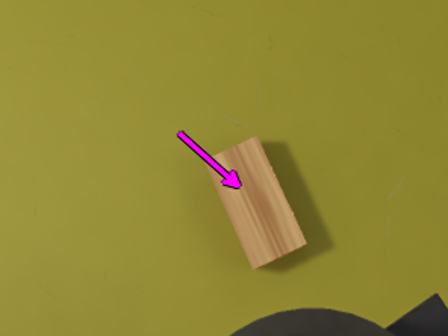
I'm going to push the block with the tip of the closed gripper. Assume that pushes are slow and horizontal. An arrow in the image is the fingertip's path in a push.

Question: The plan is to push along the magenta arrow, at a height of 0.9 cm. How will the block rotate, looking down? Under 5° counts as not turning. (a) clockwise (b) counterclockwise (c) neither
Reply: c
